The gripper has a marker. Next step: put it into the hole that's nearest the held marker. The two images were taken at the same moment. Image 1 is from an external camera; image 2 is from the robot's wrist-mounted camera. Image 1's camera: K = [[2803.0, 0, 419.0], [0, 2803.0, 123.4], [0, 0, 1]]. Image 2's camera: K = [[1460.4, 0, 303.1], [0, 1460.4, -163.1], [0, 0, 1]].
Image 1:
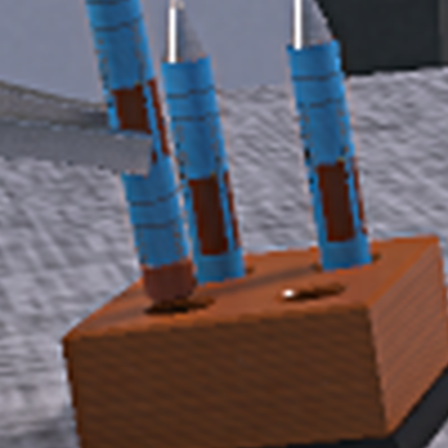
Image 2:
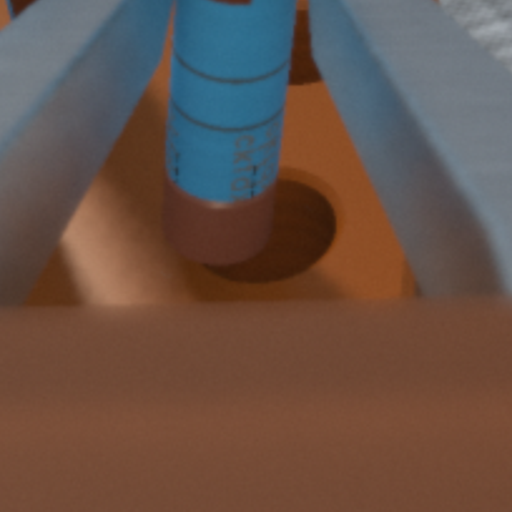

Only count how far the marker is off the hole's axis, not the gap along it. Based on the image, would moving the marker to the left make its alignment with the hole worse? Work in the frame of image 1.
Yes
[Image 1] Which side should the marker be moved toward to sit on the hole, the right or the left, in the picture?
right
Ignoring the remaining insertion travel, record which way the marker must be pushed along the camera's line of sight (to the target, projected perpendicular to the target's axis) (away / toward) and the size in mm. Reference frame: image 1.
Toward, 6 mm
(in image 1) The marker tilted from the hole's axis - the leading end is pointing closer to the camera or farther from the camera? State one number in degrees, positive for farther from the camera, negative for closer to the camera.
11.0
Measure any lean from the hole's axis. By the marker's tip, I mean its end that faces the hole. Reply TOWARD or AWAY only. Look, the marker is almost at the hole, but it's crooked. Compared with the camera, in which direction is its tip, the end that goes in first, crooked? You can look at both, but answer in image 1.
AWAY
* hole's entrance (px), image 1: (180, 306)
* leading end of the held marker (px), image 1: (171, 293)
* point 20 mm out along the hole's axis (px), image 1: (167, 226)
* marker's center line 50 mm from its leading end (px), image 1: (133, 103)
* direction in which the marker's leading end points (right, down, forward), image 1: [0.15, 0.93, 0.33]
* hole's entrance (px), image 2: (265, 222)
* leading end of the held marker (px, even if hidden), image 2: (216, 230)
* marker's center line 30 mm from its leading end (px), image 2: (234, 18)
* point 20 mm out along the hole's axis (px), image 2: (244, 89)
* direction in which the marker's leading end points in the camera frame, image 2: [-0.09, 0.87, 0.49]
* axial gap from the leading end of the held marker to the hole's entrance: 2 mm
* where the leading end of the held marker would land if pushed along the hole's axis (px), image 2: (218, 244)
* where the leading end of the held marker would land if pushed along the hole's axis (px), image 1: (173, 302)
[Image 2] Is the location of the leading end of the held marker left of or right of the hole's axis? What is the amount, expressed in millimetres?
left, 6 mm
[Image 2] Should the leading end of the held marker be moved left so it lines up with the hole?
no
